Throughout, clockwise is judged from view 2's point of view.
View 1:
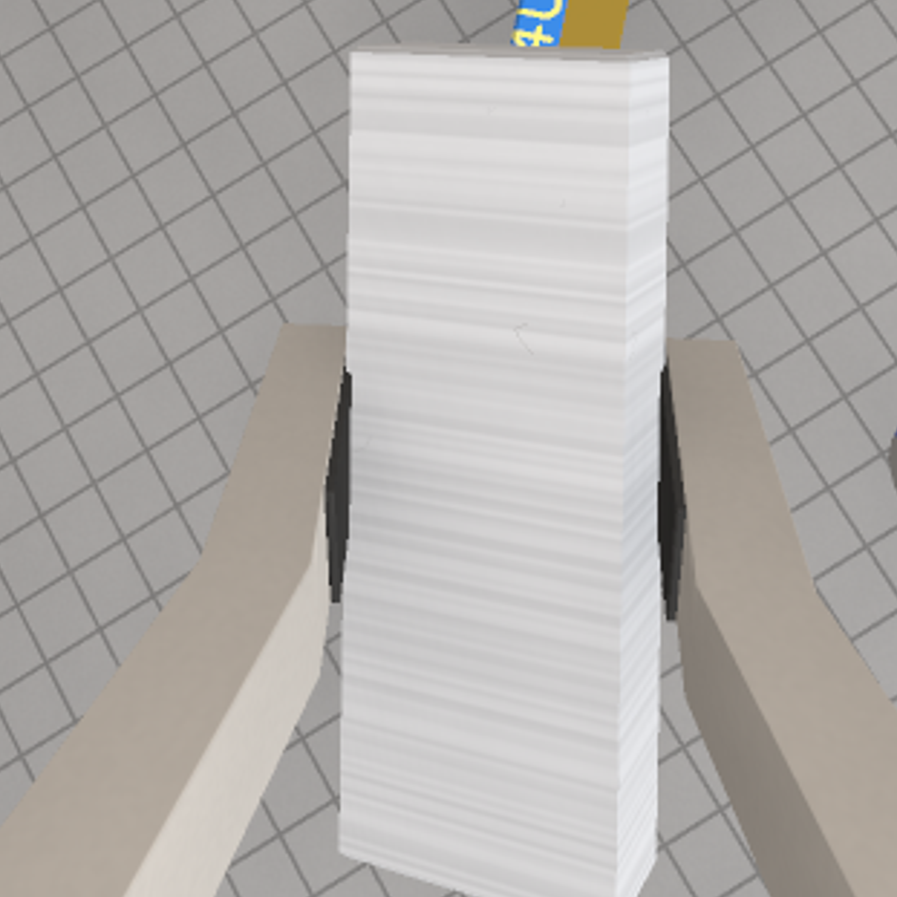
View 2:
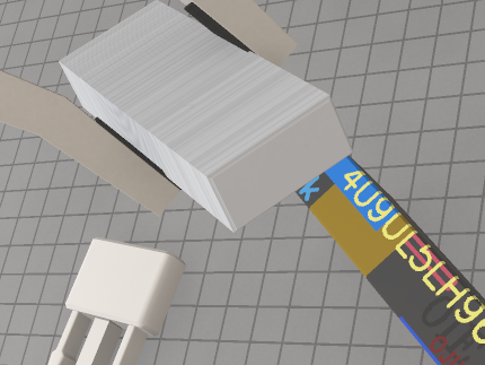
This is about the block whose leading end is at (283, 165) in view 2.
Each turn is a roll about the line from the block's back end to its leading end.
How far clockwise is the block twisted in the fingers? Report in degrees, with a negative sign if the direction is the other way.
+20.9
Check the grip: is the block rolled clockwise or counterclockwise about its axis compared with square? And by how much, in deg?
Clockwise, 20.9°
